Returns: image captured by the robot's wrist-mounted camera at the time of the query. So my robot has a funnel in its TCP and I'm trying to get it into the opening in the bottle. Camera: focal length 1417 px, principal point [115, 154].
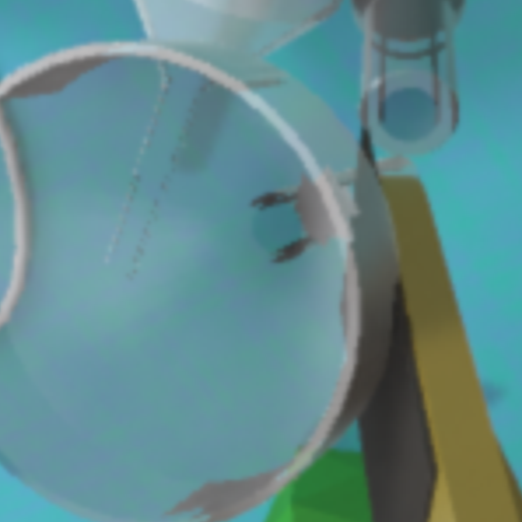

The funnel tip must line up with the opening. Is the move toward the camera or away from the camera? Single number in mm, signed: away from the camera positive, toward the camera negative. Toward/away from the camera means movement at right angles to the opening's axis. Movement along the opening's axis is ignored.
-1.9
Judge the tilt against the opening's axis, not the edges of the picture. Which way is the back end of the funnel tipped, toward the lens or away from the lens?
Toward the lens
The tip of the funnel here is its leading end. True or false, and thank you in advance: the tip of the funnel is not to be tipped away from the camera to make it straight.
True
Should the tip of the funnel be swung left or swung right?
It should be swung left.
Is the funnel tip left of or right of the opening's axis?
left
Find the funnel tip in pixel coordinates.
[397, 178]
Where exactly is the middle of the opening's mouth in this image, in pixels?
[409, 114]
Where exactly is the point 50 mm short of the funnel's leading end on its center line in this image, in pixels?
[236, 243]
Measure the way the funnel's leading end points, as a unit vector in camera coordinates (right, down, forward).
[0.46, -0.10, 0.88]
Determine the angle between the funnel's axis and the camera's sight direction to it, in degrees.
18°
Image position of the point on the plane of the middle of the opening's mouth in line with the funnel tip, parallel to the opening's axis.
[398, 128]
